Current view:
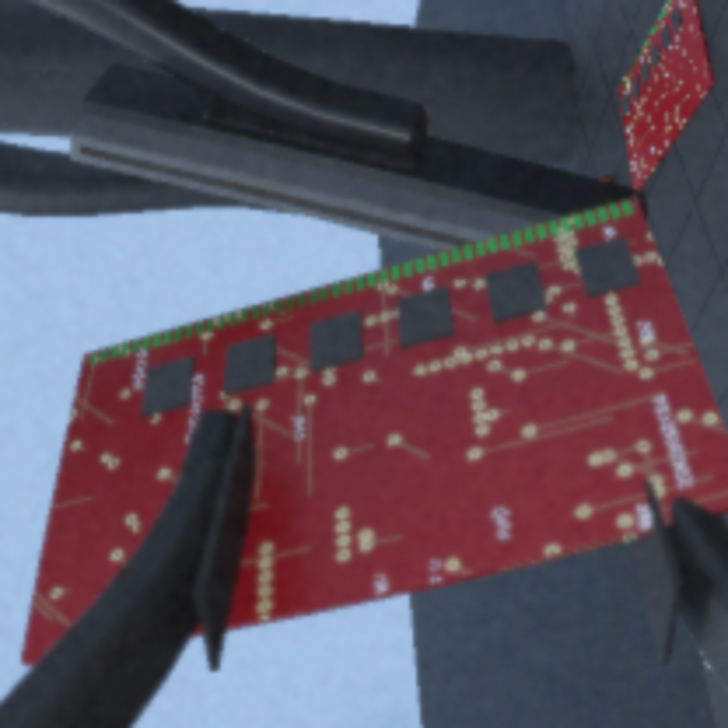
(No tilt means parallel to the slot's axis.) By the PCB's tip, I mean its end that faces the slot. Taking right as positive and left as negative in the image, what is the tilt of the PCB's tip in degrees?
-12.5°
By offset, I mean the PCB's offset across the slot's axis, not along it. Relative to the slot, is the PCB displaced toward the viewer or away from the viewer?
Away from the viewer
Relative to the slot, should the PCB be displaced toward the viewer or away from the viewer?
Toward the viewer
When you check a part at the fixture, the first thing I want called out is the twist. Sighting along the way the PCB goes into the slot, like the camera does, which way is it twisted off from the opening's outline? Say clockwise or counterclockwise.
counterclockwise
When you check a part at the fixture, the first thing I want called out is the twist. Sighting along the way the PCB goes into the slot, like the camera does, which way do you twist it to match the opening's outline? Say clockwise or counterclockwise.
clockwise
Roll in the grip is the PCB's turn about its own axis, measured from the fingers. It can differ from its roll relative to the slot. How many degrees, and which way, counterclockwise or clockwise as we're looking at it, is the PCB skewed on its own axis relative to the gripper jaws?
15.4 degrees counterclockwise
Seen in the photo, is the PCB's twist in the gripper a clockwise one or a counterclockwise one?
It's a counterclockwise twist.
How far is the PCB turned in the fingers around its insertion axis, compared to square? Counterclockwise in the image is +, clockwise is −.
15.4°
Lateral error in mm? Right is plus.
4 mm
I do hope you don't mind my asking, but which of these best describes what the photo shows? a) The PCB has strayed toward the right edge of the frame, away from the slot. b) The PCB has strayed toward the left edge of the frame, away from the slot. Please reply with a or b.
a
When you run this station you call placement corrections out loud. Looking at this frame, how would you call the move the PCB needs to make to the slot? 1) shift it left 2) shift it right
1
